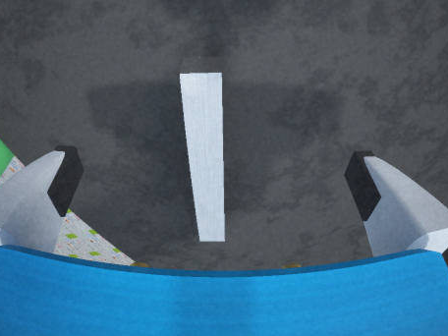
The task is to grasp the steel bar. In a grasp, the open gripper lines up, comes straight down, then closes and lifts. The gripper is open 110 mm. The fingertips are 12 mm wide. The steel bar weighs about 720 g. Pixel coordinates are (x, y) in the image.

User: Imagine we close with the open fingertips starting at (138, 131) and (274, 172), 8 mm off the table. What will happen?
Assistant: It swings in the fingers, since they grip too far from its center of mass.
